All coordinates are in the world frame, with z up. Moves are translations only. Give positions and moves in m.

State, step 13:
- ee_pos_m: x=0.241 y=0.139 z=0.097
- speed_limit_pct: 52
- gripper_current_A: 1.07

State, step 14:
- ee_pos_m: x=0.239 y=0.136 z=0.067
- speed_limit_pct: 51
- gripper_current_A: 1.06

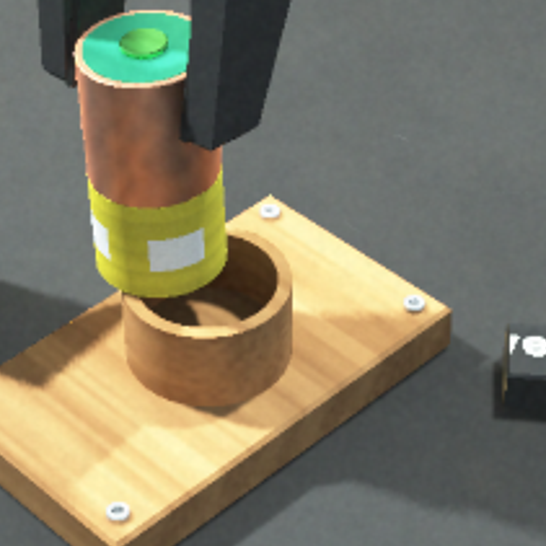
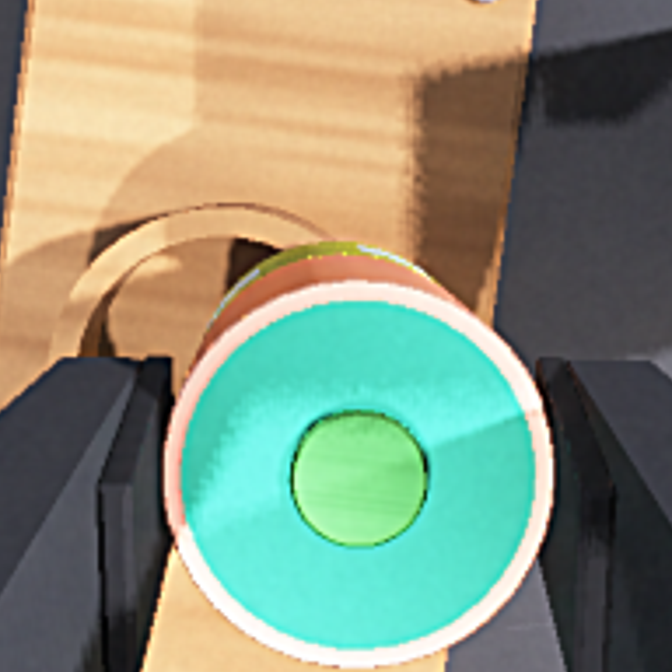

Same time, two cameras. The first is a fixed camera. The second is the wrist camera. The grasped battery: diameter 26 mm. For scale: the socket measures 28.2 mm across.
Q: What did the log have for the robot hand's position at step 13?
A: x=0.241 y=0.139 z=0.097
